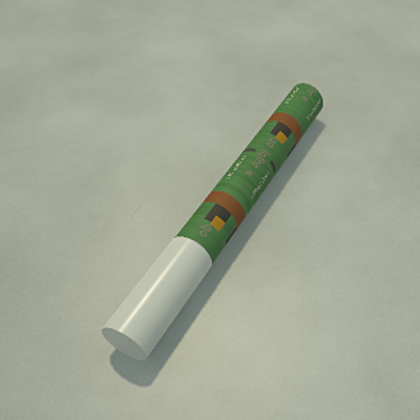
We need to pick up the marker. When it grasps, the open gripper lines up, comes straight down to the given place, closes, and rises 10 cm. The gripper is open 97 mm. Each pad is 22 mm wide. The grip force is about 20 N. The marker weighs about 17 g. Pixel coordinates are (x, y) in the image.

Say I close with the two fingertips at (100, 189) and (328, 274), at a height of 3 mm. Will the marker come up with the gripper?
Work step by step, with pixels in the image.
Way in: clear.
The fingers overlap it by 13 mm from their tips.
Width at the pads: 15 mm
Once gripped, the pads press on it head-on.
Weight: about 17 g
Center of mass: (232, 199), 14 mm horizontally from the middle of where it's gripped
The pads can hold that.
Answer: Yes.
